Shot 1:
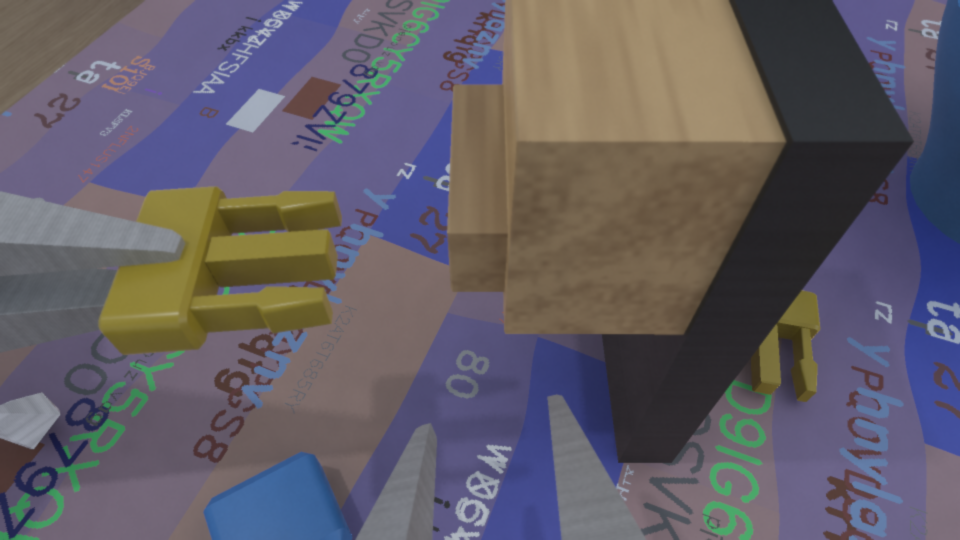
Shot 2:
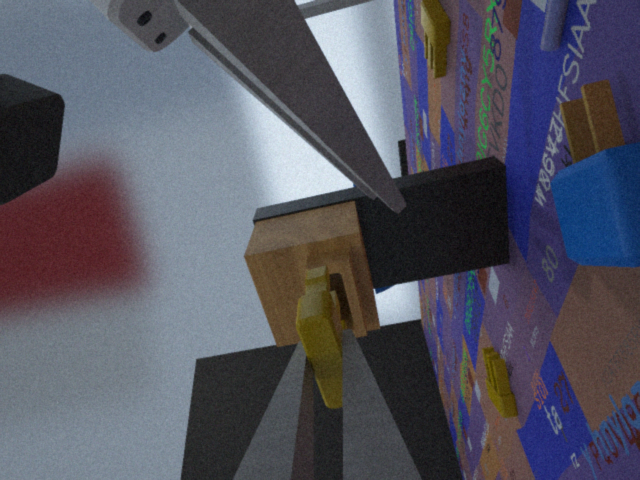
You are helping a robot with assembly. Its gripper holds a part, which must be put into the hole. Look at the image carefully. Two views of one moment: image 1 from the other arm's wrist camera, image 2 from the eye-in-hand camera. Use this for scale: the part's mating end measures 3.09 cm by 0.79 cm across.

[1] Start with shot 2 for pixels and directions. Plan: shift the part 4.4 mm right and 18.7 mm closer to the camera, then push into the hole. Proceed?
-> Not yet. That move goes the wrong way. Tilt the part's tail end 4° farther from the camera, pivoting on its leading end. Twist it 3° clockwise, as seen from its tail end. Move the part 4.4 mm right and 18.7 mm farther from the camera. Then slide it straight in.

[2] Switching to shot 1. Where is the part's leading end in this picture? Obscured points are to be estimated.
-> (333,254)

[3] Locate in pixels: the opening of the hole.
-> (452,184)

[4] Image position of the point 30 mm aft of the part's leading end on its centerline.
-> (177,265)

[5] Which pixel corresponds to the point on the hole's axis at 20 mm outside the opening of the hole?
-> (358,184)

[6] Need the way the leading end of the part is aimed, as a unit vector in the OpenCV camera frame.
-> [1.00, -0.07, 0.02]

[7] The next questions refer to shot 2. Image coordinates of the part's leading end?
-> (327,299)

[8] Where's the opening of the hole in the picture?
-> (338,303)

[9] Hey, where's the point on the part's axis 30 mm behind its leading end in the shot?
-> (328,348)

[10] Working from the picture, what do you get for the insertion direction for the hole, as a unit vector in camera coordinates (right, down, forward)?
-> [0.01, -0.46, 0.89]

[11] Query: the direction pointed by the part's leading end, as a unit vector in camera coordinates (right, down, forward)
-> [0.01, -0.39, 0.92]

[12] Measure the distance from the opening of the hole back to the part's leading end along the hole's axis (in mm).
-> 22.6 mm

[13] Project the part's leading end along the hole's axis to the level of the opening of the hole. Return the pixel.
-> (327,268)

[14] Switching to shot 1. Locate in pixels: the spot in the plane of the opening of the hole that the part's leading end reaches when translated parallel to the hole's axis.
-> (449,254)
